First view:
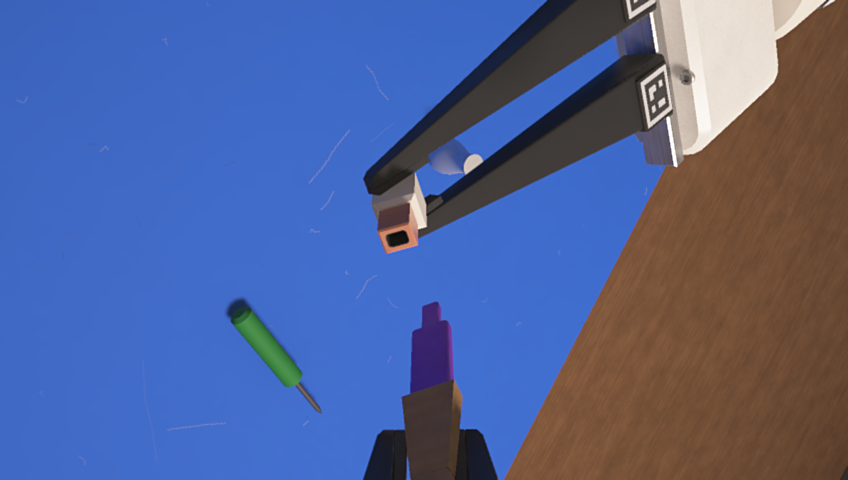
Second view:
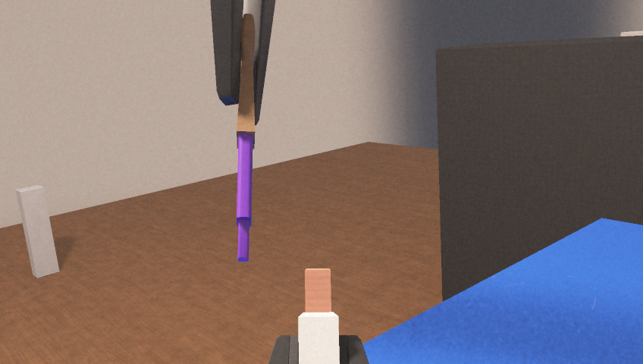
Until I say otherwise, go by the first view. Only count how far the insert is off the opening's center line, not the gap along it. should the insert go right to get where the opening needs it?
no
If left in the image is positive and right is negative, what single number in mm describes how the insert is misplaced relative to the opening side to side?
-7.8 mm
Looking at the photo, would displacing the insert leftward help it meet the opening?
Yes
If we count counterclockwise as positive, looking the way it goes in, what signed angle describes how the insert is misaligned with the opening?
6°
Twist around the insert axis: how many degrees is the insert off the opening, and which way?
6°, counterclockwise
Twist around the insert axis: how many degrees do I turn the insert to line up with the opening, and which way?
6°, clockwise
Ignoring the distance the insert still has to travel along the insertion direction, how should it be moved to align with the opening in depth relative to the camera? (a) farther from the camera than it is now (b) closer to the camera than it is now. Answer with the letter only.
b
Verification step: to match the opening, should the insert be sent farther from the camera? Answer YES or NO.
NO
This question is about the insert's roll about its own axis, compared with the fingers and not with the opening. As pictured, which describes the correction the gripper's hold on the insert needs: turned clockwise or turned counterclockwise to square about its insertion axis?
It needs to be turned clockwise.
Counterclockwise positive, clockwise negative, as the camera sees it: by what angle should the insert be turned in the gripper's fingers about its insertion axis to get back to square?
-22°
